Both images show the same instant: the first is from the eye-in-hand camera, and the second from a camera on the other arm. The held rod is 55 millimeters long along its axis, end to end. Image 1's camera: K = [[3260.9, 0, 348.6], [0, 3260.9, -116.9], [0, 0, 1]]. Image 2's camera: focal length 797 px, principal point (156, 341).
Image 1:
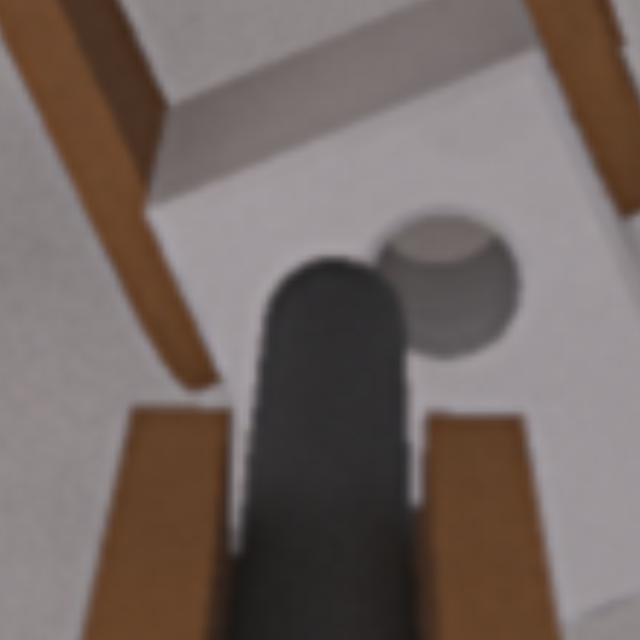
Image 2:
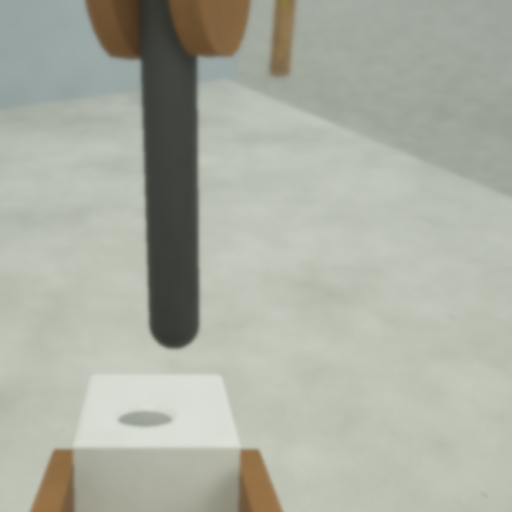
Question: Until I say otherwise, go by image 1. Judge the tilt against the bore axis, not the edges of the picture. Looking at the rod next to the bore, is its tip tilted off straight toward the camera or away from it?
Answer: Its tip is tilted off away from the camera.
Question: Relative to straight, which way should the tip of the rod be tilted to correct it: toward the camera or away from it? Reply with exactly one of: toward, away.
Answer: toward
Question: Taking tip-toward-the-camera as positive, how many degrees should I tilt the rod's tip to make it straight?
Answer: 4 degrees
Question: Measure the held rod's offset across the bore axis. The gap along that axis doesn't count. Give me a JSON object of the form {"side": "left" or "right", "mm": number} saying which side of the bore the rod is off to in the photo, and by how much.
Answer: {"side": "left", "mm": 5}
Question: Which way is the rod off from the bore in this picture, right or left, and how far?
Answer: Left, 5 mm
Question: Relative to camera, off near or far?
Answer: Near
